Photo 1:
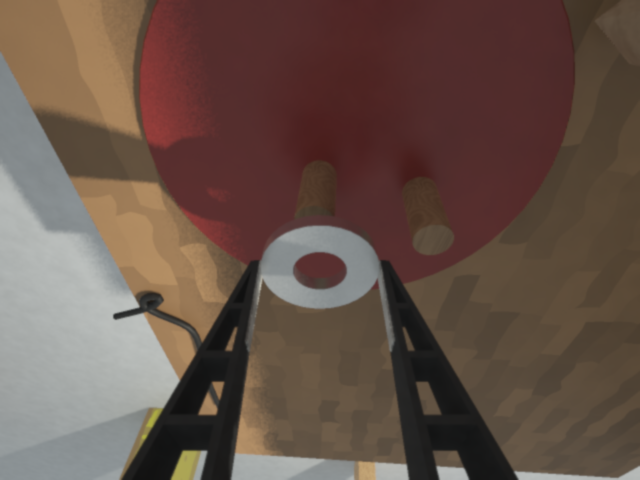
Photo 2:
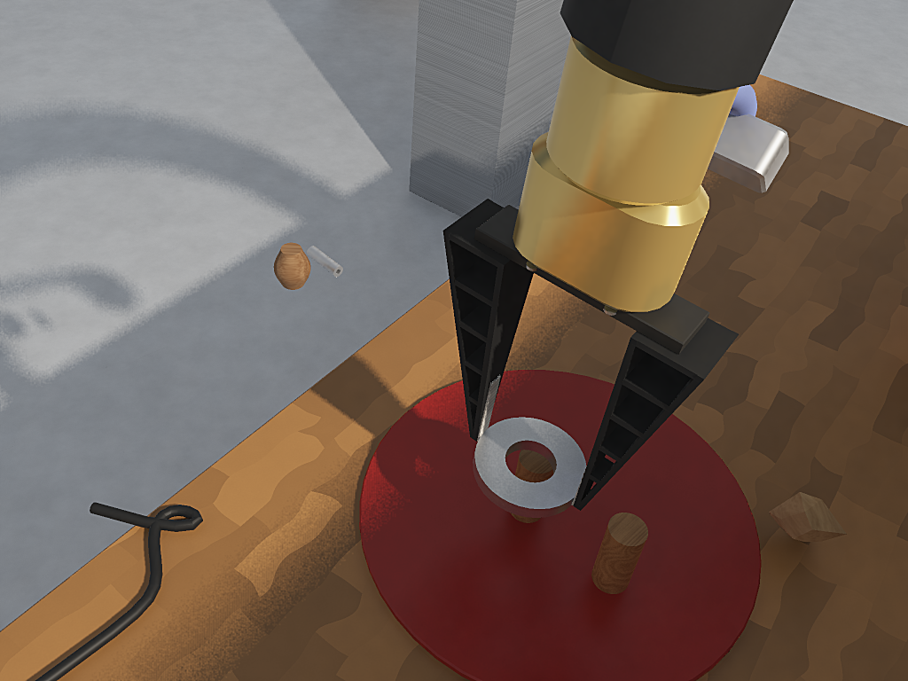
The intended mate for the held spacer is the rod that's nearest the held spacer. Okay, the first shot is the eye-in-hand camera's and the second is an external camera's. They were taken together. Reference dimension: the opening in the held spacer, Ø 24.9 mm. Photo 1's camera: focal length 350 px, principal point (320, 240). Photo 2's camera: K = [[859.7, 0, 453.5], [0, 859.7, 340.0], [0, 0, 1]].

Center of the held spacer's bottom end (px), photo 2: (528, 470)
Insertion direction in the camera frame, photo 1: [0.06, -0.66, 0.75]
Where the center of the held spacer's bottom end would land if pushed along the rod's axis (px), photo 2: (525, 481)
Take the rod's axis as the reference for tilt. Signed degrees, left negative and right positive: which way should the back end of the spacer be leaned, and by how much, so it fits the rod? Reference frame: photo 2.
-3°
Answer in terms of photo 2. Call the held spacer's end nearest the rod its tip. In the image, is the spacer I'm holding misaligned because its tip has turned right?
No
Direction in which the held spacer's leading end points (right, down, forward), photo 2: [-0.13, 0.70, 0.70]
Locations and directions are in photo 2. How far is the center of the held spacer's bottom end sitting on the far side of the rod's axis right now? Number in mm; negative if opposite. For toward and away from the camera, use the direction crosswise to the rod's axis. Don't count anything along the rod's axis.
-15.9
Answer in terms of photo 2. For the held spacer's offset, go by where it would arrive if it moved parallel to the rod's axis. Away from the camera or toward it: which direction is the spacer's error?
Toward the camera.
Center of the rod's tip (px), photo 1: (314, 222)
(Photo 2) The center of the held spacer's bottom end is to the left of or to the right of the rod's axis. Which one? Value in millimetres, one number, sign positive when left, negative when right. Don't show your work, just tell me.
3.3
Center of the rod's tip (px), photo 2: (537, 458)
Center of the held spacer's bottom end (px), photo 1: (320, 260)
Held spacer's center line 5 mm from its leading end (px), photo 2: (530, 464)
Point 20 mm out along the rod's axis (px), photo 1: (310, 252)
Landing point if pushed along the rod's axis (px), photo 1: (320, 248)
